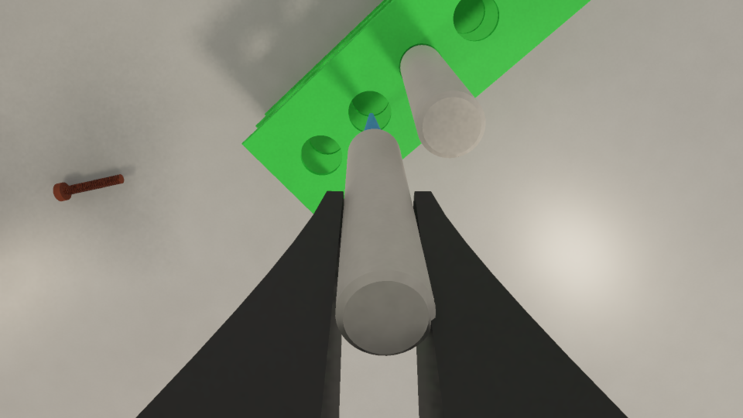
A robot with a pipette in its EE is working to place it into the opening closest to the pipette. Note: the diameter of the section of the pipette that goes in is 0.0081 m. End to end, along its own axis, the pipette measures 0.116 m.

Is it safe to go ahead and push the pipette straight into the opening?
Yes. It's lined up and straight, so guide it straight in.
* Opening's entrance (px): [369, 112]
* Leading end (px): [371, 115]
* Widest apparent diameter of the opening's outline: 43 px
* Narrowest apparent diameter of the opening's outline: 42 px

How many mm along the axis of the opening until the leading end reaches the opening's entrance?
Can't tell exactly from nearly end-on: roughly 0 to 14 mm. A look from the side would help.
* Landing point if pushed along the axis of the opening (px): [371, 115]
